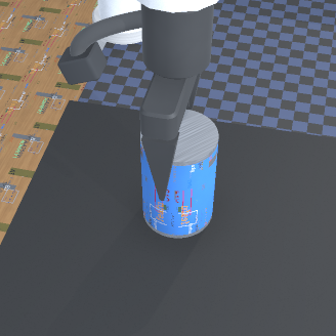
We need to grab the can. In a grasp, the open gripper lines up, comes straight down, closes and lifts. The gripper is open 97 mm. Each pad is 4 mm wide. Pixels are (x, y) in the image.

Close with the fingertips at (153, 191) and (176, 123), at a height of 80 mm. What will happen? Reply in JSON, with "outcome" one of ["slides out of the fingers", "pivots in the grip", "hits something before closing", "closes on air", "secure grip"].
{"outcome": "secure grip"}
